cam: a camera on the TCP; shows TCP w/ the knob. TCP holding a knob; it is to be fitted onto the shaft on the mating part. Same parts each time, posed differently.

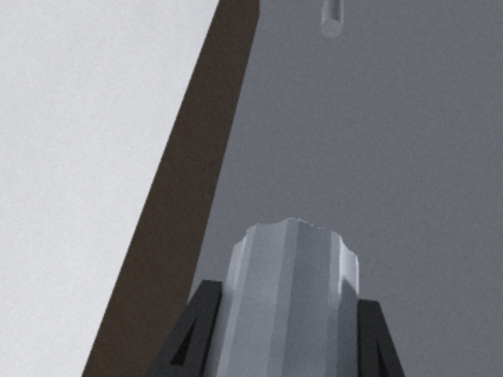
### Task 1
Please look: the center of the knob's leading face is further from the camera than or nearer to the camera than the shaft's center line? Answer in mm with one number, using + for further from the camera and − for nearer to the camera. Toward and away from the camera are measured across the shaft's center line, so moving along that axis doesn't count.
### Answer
0.5
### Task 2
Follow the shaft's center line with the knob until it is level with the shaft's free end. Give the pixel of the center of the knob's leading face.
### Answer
(317, 28)

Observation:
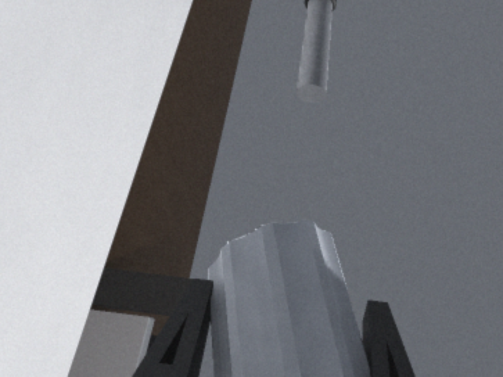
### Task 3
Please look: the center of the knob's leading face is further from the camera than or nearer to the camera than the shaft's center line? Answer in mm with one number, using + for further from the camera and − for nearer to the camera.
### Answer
2.8
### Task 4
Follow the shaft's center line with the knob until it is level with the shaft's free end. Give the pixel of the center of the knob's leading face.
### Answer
(293, 99)

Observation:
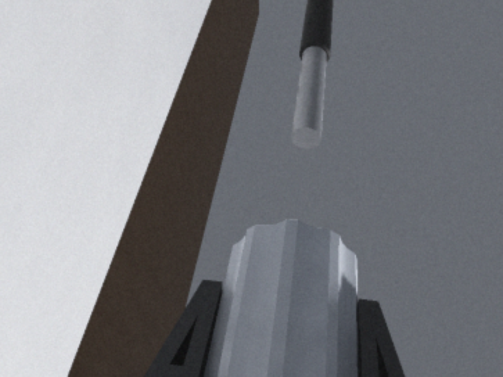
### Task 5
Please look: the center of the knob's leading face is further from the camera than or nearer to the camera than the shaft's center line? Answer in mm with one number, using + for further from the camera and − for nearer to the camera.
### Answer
0.0
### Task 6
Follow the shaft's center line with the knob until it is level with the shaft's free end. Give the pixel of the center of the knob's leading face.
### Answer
(306, 138)

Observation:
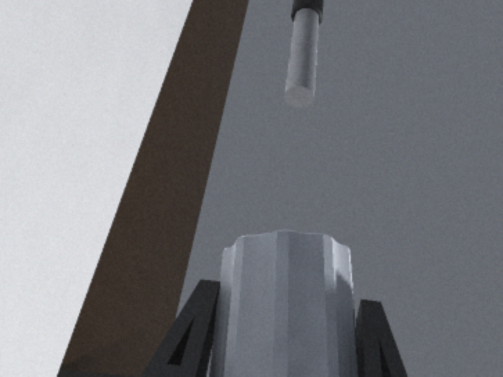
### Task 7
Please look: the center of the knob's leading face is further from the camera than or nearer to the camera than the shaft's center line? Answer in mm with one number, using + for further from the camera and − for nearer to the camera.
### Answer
5.0
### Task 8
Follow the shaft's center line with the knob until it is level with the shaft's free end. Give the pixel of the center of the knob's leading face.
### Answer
(299, 112)

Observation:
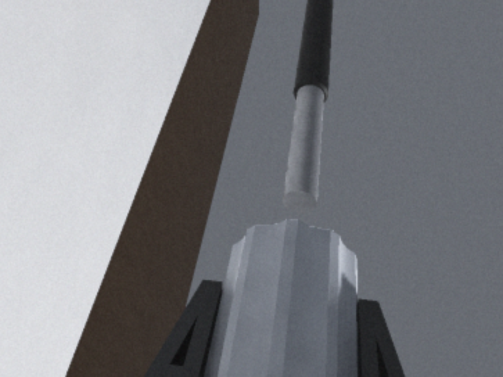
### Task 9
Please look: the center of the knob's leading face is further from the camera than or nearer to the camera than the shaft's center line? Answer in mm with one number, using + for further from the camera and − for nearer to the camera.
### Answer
0.1
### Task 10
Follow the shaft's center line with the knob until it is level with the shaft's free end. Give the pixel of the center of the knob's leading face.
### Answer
(299, 202)

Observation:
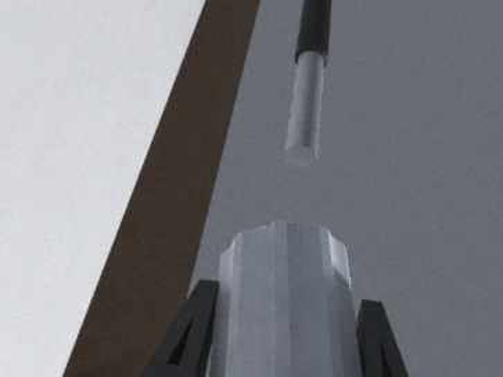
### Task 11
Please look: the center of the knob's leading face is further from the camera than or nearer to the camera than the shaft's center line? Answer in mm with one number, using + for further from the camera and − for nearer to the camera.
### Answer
3.2
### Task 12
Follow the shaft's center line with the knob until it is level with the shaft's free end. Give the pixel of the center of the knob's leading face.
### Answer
(294, 166)

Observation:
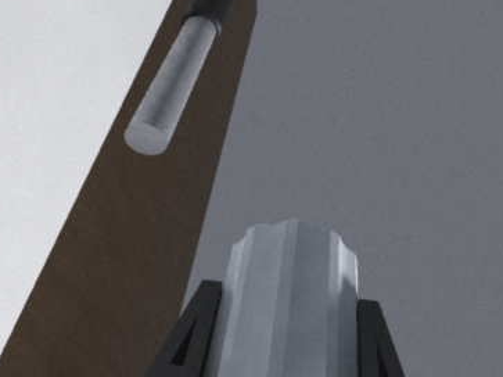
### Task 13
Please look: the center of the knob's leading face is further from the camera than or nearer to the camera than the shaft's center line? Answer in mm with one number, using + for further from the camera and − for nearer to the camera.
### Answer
18.8
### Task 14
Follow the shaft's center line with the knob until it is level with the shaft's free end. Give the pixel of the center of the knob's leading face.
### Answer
(295, 248)

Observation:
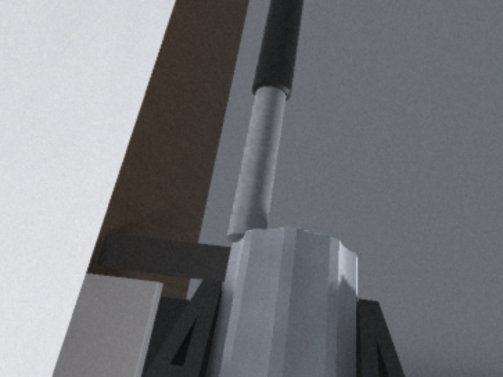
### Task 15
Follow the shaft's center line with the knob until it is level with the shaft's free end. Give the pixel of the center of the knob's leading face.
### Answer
(295, 245)
